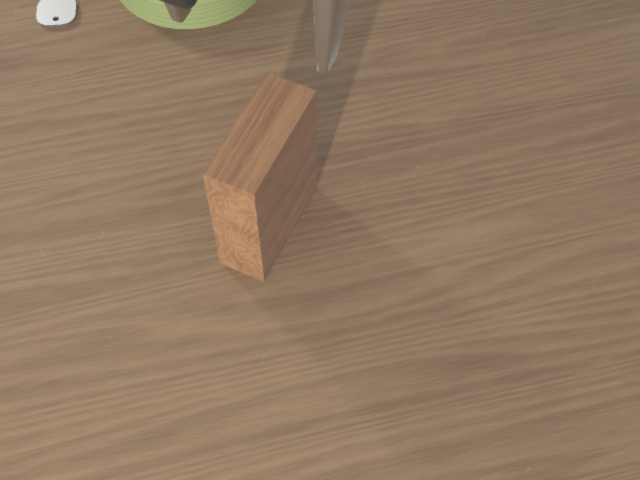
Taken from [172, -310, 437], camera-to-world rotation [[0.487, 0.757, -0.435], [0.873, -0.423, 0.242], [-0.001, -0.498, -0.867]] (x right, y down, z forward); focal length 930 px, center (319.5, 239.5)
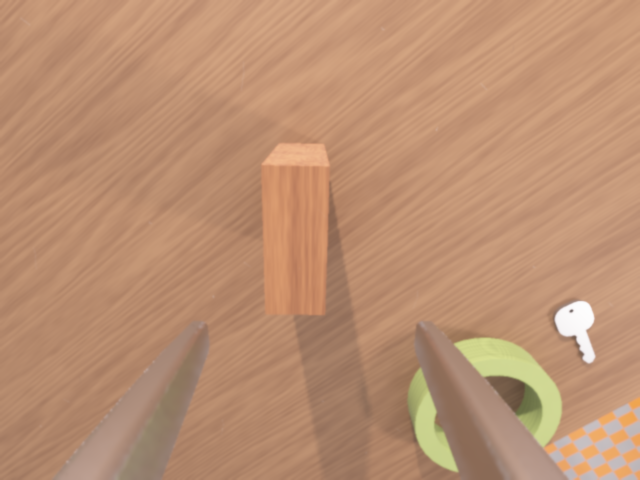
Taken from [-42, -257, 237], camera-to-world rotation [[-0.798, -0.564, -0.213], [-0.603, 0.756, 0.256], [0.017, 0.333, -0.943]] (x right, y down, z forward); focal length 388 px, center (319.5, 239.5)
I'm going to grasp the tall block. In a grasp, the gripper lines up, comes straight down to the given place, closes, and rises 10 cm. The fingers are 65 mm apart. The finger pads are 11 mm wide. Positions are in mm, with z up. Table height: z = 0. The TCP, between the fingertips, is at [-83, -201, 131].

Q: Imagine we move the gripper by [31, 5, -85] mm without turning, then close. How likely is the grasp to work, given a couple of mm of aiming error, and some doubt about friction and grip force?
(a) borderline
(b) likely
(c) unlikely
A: a

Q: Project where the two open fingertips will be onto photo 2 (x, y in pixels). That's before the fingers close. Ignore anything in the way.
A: [194, 215] and [322, 216]

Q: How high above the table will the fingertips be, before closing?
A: 46 mm

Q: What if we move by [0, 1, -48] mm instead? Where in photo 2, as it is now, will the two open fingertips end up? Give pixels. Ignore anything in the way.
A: [236, 273] and [386, 273]

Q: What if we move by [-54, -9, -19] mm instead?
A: [353, 363] and [521, 363]

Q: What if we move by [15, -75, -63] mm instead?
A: [313, 103] and [470, 104]

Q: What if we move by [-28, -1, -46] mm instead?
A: [290, 306] and [438, 306]

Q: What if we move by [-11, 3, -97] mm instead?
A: [267, 250] and [384, 251]

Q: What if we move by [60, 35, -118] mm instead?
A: [141, 210] and [251, 211]

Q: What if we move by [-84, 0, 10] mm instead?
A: [416, 479] and [607, 477]
